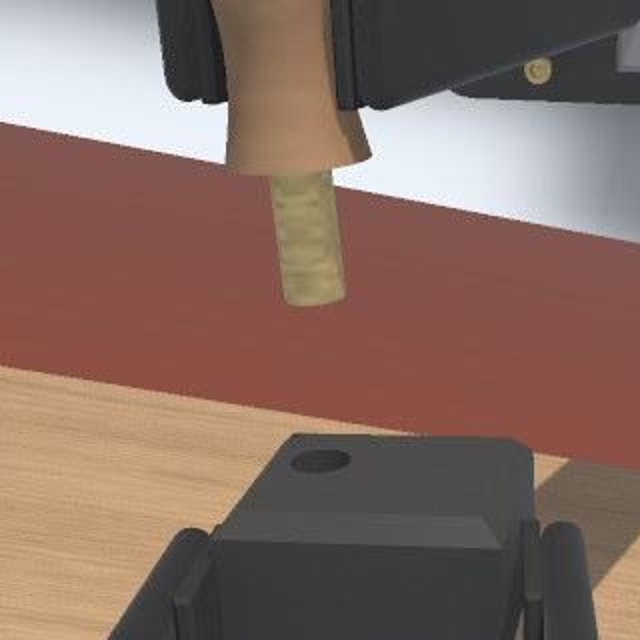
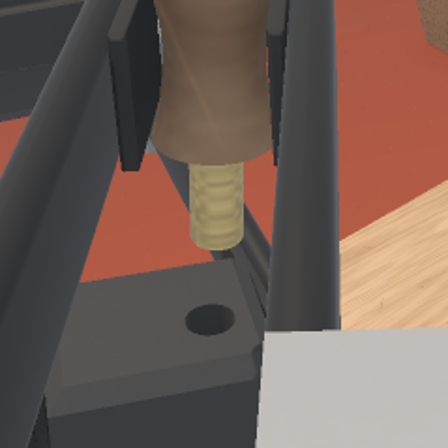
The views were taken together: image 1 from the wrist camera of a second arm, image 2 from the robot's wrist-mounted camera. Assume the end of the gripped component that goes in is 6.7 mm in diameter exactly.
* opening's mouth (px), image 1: (320, 461)
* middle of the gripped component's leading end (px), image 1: (315, 298)
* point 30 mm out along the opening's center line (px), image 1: (293, 184)
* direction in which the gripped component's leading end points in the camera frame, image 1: [0.07, 0.90, 0.43]
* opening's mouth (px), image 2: (210, 319)
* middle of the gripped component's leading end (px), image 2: (217, 236)
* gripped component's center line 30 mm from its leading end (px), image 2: (213, 15)
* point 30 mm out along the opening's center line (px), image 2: (198, 119)
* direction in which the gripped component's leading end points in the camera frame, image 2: [-0.02, 0.93, 0.36]
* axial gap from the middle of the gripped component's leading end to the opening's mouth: 17 mm
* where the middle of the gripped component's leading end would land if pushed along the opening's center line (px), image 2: (223, 346)
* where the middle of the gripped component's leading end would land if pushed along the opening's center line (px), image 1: (329, 440)
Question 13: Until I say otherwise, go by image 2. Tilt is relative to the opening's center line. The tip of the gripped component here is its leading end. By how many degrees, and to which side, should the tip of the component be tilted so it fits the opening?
2° to the right
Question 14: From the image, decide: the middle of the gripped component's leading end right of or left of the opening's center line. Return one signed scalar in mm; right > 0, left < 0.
+2
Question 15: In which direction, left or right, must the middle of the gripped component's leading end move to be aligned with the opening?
left
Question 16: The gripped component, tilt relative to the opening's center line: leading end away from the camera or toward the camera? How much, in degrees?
away, 1°
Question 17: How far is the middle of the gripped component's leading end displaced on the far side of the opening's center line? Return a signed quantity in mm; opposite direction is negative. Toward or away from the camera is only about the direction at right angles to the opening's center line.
-6
